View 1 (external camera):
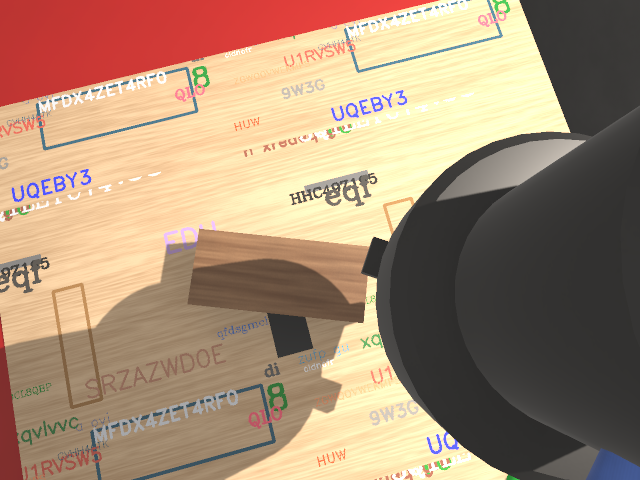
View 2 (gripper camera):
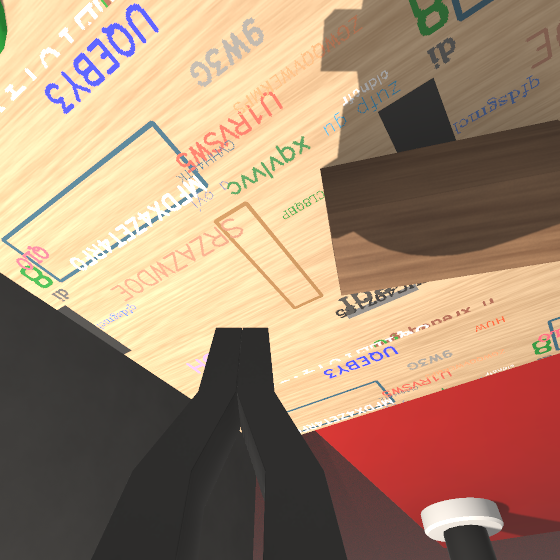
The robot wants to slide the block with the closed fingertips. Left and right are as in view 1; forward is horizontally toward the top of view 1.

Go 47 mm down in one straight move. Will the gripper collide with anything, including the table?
No
